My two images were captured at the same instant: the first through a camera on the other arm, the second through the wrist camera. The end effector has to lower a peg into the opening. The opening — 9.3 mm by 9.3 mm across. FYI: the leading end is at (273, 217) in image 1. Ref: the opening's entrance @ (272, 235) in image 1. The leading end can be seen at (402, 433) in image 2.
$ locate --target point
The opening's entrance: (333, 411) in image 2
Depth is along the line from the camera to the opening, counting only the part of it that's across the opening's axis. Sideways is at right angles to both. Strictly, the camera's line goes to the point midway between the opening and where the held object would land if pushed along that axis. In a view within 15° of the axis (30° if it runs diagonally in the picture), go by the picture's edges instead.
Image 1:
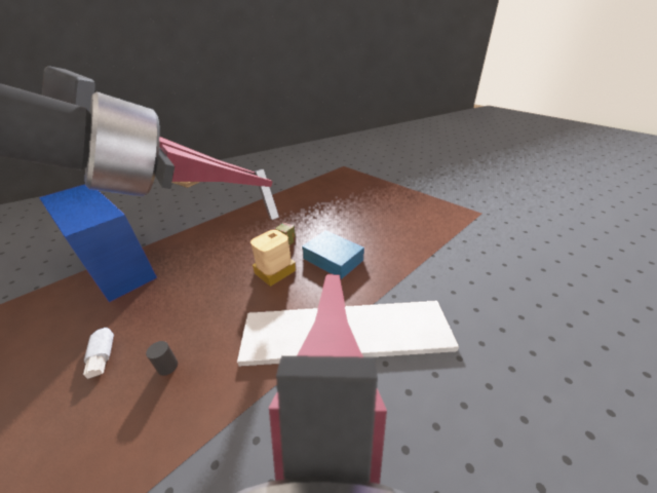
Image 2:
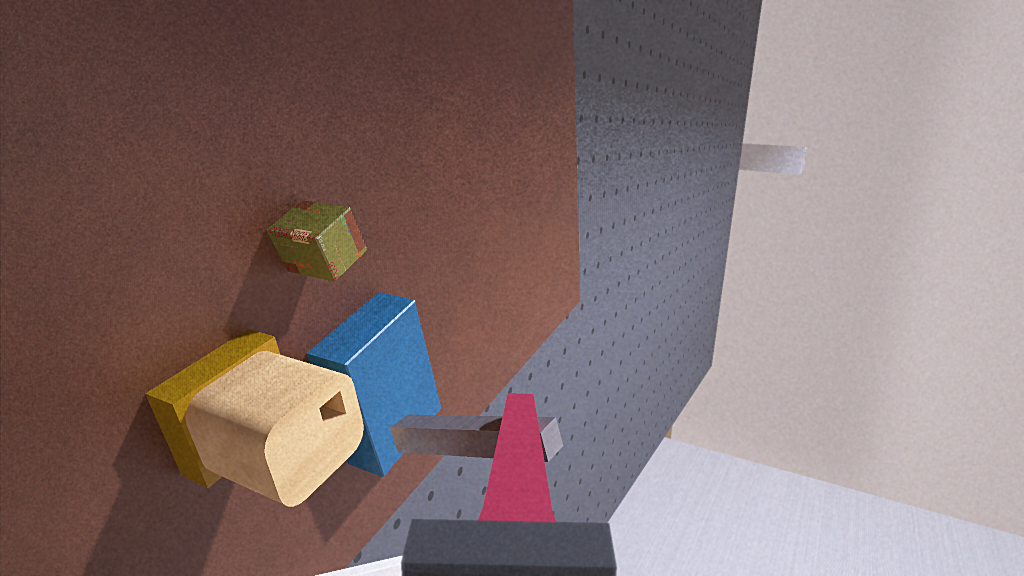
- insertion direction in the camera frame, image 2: [-0.87, -0.17, 0.46]
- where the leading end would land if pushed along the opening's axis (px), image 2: (343, 412)
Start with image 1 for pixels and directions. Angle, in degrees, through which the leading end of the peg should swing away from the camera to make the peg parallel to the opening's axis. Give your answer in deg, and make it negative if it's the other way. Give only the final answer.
+15
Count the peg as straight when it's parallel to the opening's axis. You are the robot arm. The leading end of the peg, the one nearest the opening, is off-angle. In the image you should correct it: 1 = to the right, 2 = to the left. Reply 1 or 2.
2
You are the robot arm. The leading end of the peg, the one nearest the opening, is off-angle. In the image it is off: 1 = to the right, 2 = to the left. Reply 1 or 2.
1
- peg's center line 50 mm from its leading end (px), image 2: (542, 438)
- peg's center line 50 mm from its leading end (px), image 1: (259, 173)
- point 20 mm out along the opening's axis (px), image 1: (269, 220)
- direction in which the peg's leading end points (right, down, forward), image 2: [-0.82, 0.10, 0.57]
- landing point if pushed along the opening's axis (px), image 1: (276, 235)
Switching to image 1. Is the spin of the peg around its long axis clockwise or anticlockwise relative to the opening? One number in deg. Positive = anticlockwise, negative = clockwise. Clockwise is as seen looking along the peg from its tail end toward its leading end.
-9
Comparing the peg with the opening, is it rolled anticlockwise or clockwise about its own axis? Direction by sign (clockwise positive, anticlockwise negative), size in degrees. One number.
+9
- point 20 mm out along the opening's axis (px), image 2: (383, 428)
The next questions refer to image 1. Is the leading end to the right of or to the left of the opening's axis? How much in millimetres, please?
right, 5.0 mm
